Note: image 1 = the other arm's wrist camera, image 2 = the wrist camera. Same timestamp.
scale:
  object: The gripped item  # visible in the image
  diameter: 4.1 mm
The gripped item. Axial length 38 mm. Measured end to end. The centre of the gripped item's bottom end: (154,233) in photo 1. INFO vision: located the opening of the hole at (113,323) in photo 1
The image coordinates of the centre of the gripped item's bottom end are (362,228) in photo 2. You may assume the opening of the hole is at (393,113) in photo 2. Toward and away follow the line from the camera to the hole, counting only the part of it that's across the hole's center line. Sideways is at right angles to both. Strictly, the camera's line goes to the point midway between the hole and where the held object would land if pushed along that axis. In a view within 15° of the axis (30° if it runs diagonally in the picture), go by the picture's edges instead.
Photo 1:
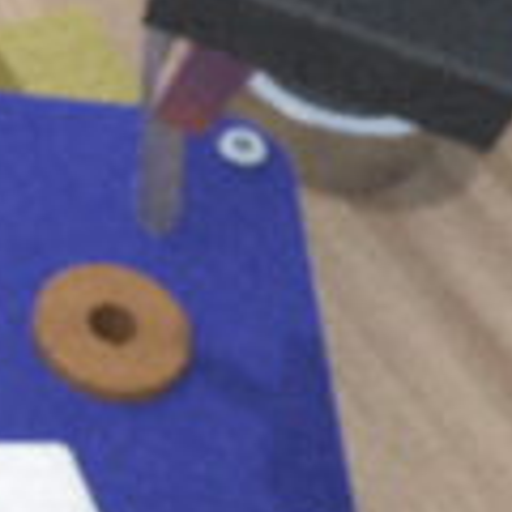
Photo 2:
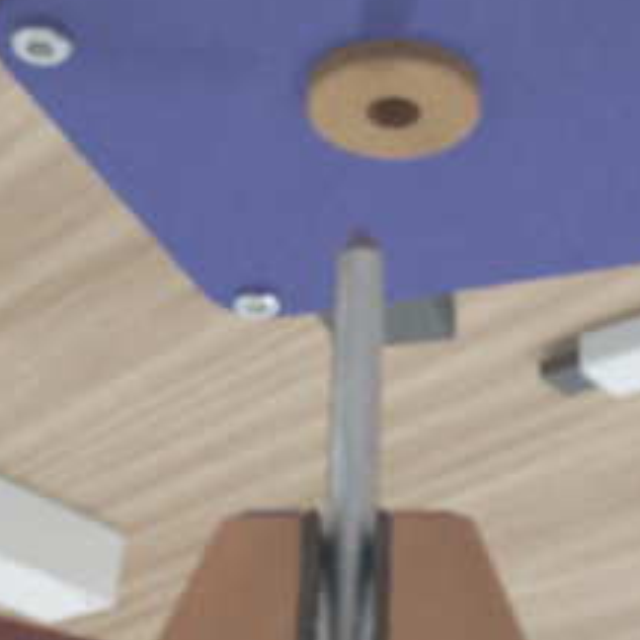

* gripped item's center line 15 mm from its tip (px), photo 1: (161,123)
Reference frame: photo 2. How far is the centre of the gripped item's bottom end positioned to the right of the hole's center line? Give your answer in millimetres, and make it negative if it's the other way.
-2.3
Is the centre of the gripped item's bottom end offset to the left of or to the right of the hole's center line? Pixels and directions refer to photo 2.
left
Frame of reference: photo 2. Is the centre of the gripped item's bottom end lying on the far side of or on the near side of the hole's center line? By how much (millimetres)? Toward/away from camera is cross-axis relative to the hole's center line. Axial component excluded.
0.6 mm to the near side
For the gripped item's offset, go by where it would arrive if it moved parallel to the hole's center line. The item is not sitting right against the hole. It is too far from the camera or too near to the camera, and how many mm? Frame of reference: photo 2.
Too near to the camera, by 0.6 mm.
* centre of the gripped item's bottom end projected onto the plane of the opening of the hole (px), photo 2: (366,108)
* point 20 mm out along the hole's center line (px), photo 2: (388,319)
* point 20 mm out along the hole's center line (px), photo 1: (161,197)
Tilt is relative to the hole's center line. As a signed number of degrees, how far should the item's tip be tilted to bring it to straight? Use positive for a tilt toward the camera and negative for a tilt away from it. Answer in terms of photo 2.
-11°
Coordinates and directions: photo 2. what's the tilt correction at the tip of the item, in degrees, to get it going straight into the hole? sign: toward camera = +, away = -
-11°
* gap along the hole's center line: 12.1 mm
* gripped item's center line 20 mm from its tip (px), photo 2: (352,480)
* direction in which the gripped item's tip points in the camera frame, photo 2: [0.01, -0.87, 0.49]
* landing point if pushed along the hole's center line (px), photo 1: (125,308)
